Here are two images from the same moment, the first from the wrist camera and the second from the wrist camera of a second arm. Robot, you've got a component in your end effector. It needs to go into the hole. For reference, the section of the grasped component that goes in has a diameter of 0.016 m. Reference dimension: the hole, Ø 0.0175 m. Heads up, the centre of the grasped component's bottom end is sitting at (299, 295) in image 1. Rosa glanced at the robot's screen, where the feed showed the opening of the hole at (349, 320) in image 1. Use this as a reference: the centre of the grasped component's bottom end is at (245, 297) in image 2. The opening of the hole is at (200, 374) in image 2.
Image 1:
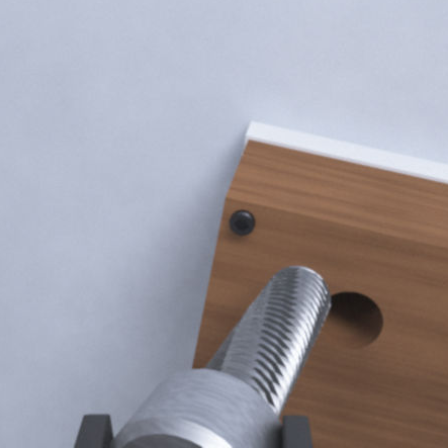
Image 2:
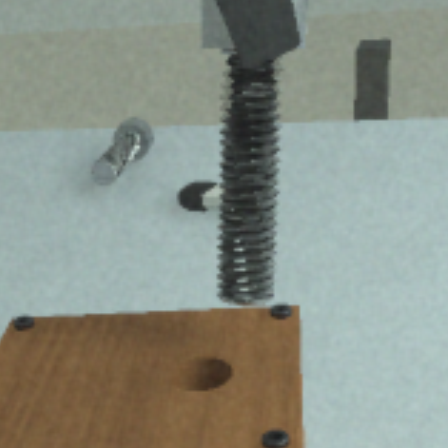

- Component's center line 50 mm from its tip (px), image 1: (232, 407)
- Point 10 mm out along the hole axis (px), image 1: (349, 343)
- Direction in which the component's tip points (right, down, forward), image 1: [0.31, -0.19, 0.93]
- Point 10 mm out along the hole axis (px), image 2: (197, 341)
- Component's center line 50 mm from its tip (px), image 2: (251, 94)
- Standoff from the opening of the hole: 14.3 mm
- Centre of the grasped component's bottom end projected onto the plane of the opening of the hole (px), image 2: (248, 344)
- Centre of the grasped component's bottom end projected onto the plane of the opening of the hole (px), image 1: (302, 267)
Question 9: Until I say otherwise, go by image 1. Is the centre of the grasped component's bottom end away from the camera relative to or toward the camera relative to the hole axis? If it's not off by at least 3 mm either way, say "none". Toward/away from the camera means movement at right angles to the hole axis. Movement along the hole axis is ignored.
Toward
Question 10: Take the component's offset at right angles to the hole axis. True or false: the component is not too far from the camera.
True
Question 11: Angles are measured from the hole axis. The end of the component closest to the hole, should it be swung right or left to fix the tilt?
It should be swung left.
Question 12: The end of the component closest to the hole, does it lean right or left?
It leans right.
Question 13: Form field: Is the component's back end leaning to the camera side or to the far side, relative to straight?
The back end leans 7° to the camera side.
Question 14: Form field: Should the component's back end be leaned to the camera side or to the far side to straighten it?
The back end should be leaned 7° to the far side.
